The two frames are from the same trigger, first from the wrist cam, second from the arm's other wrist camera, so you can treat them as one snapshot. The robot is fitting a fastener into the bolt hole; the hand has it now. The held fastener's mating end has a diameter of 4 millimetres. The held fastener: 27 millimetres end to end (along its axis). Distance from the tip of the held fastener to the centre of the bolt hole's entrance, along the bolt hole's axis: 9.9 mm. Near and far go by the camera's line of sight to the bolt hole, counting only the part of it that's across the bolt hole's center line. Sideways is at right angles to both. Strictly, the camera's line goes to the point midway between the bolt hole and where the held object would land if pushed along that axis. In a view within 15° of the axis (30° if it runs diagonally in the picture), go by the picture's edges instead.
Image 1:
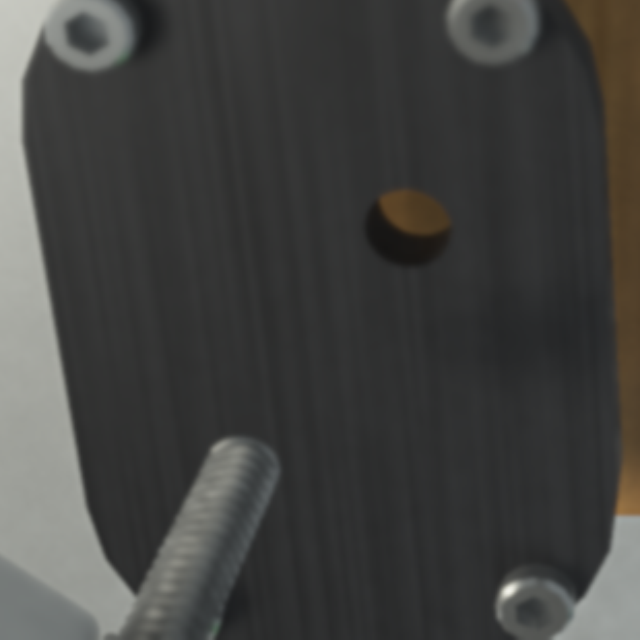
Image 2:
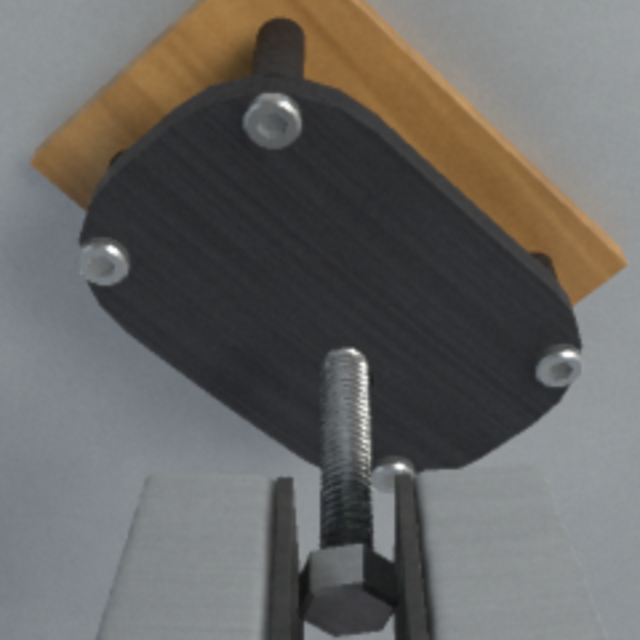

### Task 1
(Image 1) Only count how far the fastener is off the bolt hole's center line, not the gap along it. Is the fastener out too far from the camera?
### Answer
Yes
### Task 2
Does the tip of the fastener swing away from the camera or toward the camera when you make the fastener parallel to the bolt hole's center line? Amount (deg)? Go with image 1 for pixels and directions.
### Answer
0°
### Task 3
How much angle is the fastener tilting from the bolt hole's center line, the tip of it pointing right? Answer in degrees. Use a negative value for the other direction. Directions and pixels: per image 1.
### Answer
0
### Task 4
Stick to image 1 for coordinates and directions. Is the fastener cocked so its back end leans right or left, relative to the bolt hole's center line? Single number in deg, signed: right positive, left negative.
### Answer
0
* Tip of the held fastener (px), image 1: (244, 465)
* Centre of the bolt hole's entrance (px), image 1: (408, 229)
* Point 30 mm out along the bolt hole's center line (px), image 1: (240, 632)
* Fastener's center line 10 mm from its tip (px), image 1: (176, 610)
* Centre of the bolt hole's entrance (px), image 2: (347, 380)
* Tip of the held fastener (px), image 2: (344, 363)
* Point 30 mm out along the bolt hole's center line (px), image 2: (353, 621)
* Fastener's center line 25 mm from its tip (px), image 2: (347, 590)
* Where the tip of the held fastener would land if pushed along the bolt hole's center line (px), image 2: (343, 295)
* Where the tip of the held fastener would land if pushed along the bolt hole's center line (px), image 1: (297, 353)
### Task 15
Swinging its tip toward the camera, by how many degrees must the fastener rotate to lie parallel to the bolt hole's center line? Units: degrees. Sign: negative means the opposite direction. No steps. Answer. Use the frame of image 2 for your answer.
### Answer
0
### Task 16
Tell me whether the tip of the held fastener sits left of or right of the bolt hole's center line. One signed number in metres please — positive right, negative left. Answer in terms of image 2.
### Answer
-0.0002
